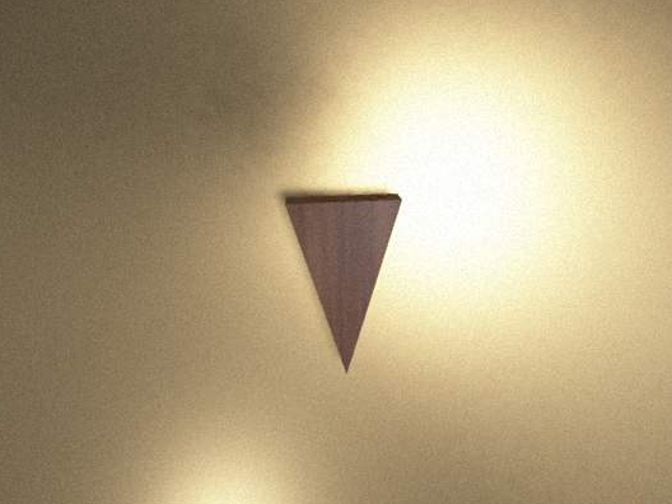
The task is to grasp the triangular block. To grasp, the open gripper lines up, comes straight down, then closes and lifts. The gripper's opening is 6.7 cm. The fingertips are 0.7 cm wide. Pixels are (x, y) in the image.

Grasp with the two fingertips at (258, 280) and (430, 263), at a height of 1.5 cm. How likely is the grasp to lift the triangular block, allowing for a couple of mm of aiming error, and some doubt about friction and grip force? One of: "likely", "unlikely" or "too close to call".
too close to call
